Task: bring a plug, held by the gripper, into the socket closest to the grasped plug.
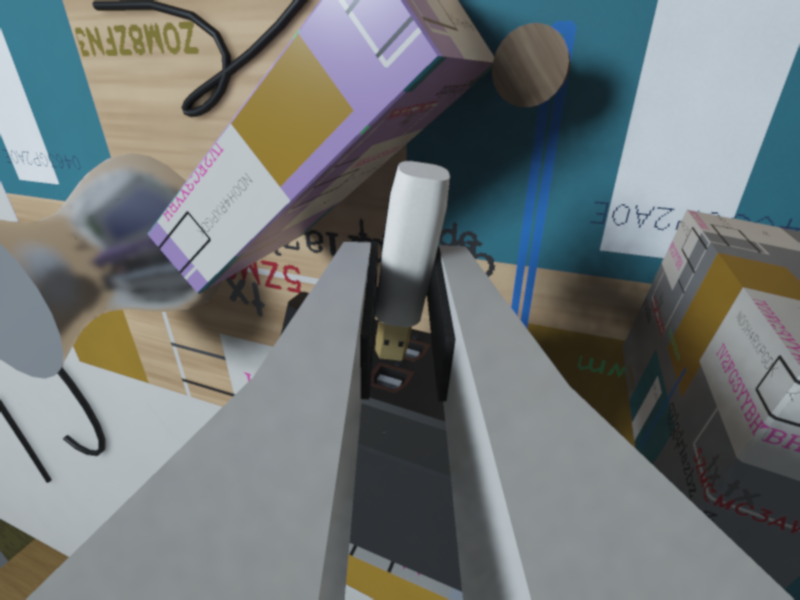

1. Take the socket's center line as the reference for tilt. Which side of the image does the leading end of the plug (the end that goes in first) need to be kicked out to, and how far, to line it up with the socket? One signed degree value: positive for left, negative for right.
-6°
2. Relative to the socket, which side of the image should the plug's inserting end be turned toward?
Right
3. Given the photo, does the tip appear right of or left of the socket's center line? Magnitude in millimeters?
0.0 mm
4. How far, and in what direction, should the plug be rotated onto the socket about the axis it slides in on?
22 degrees clockwise
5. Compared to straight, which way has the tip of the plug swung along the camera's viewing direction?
Away from the camera
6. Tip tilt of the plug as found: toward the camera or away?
As found, the tip is tilted 7° away from the camera.
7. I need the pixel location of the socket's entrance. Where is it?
[389, 377]
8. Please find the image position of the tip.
[390, 350]
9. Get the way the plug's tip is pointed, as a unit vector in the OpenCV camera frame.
[-0.15, 0.80, 0.58]
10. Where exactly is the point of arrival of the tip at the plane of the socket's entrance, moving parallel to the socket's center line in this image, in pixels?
[389, 377]
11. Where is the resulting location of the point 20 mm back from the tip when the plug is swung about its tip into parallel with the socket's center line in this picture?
[394, 280]
